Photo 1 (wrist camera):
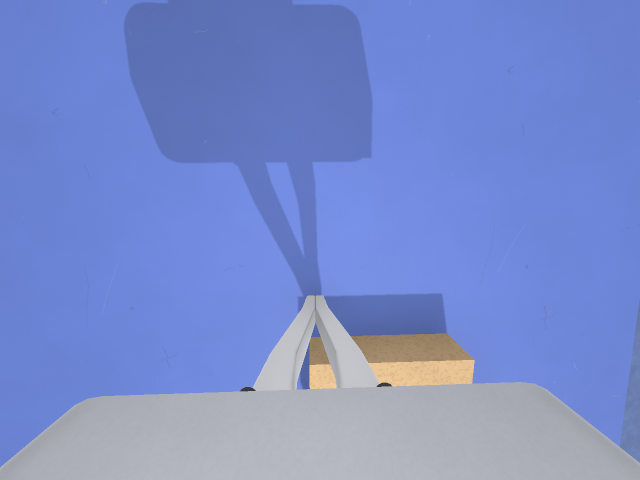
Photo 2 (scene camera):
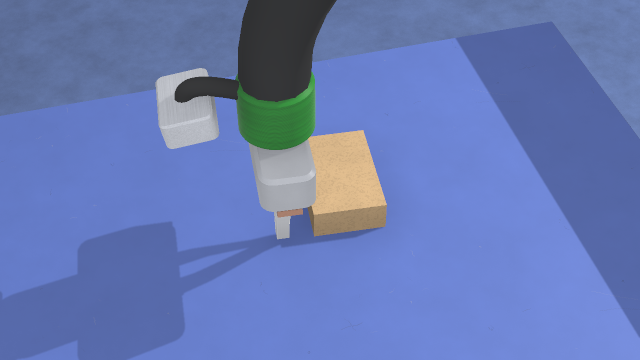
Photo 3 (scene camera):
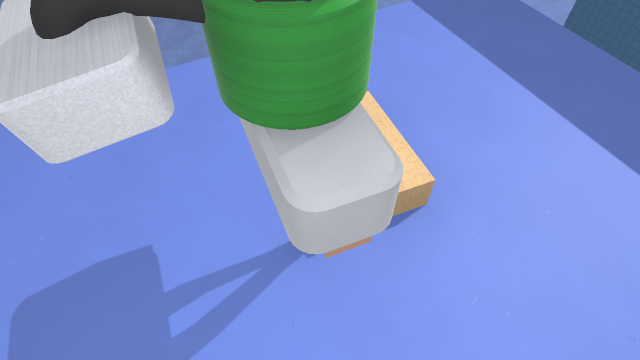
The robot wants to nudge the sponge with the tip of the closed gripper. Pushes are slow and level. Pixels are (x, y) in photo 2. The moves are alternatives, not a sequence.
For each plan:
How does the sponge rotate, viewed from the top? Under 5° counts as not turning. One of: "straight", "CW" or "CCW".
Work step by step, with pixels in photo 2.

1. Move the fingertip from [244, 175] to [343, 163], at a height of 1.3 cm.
Center of mass: [339, 181]
Looking along the push, its line passes 2.2 cm left of the center of mass.
Pushing on the left turns it clockwise.
Answer: CW

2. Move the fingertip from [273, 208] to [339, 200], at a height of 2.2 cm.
Center of mass: [339, 181]
Looking along the push, its line passes 3.0 cm right of the center of mass.
Pushing on the right turns it counterclockwise.
Answer: CCW

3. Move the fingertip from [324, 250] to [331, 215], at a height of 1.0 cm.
Center of mass: [339, 181]
Looking along the push, its line passes 0.1 cm left of the center of mass.
That leaves almost no lever to turn it.
Answer: straight
